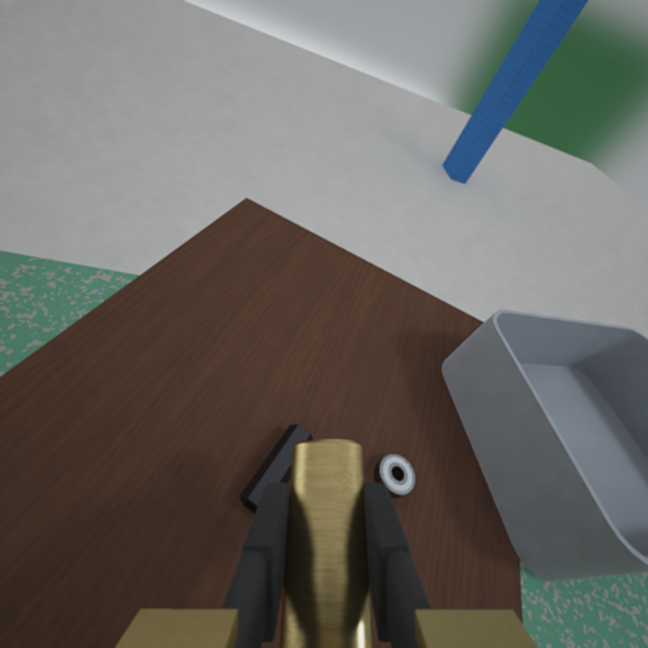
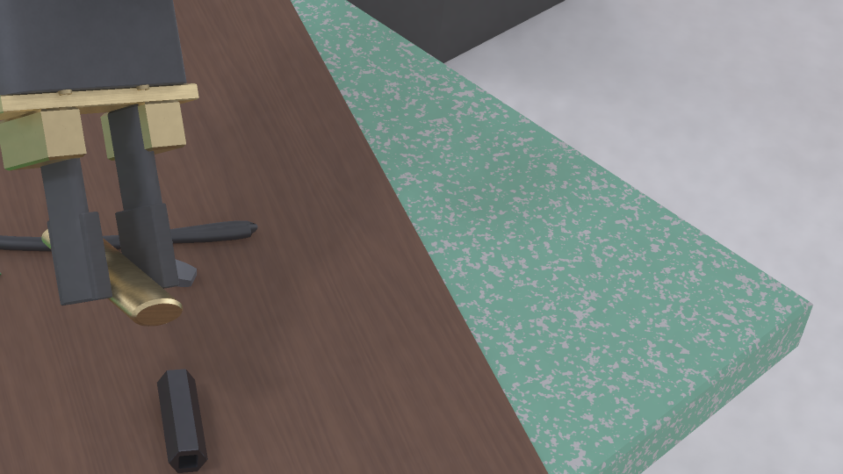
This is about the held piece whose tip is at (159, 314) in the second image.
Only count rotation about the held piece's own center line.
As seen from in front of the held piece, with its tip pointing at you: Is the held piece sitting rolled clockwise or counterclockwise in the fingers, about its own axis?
clockwise
